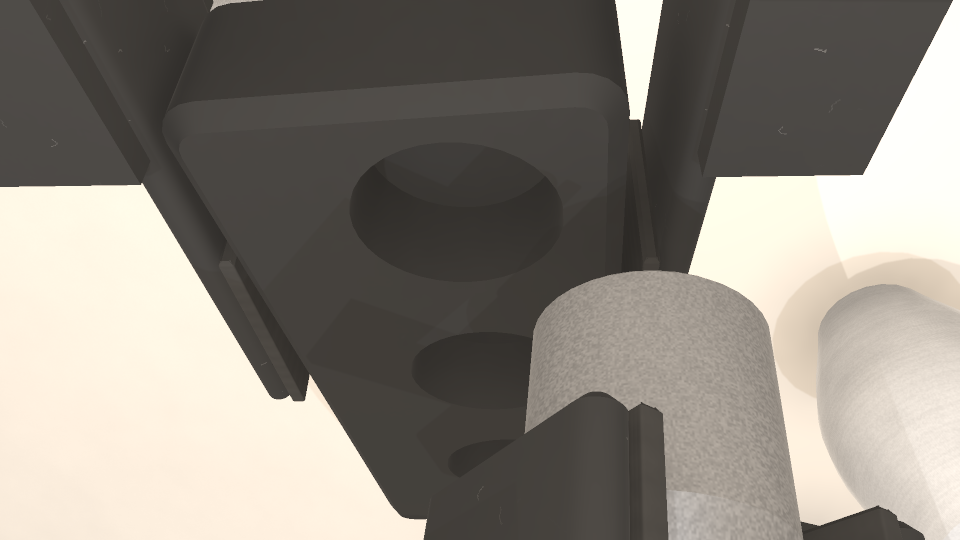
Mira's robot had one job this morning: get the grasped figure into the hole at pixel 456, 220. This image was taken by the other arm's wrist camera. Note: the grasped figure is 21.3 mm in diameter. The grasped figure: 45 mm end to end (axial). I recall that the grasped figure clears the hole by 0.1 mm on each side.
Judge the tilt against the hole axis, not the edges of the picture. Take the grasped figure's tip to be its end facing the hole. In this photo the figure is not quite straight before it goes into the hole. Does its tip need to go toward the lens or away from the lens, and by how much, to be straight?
Toward the lens, 4°
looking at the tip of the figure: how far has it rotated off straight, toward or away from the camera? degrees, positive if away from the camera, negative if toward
+4°
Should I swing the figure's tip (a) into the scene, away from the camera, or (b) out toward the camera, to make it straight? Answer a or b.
b
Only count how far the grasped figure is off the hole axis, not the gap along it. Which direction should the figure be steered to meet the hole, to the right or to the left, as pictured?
It should be steered to the left.
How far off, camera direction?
4 mm too far from the camera.
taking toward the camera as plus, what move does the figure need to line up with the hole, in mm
+4 mm
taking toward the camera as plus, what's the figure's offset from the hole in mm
-4 mm
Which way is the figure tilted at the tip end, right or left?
Right
